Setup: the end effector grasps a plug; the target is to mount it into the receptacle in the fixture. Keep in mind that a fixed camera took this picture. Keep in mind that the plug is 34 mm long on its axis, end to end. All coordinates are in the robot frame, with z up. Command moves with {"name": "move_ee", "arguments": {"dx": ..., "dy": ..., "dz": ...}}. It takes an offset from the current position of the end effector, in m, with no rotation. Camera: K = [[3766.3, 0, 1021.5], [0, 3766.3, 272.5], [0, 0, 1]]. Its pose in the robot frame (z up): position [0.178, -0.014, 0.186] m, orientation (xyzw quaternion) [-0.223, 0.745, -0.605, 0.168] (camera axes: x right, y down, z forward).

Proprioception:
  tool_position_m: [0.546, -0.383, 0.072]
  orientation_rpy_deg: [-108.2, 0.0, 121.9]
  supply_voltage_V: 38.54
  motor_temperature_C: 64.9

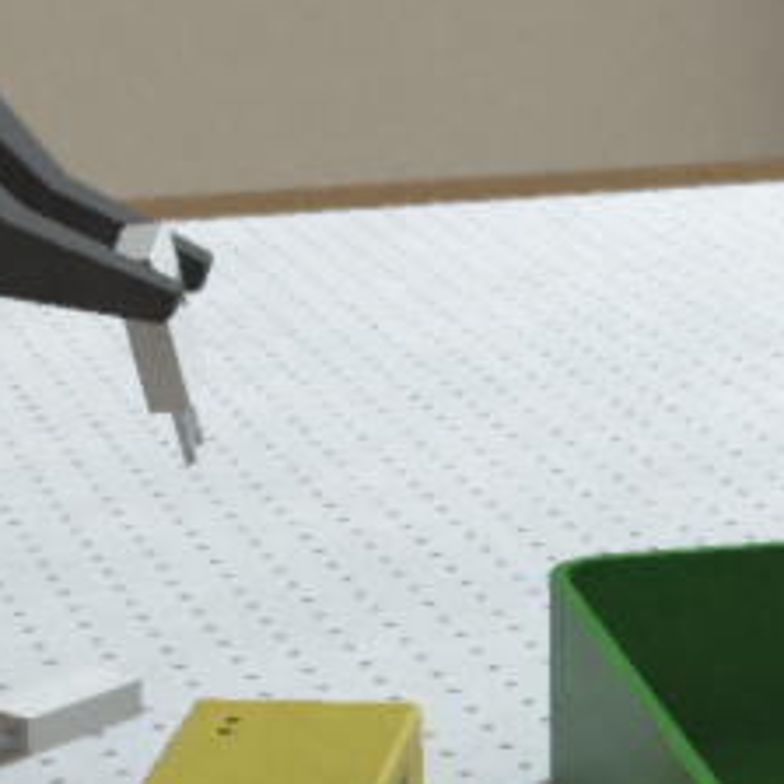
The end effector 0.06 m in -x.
{"name": "move_ee", "arguments": {"dx": -0.060, "dy": 0.000, "dz": 0.000}}

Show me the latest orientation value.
[-108.2, 0.0, 121.9]
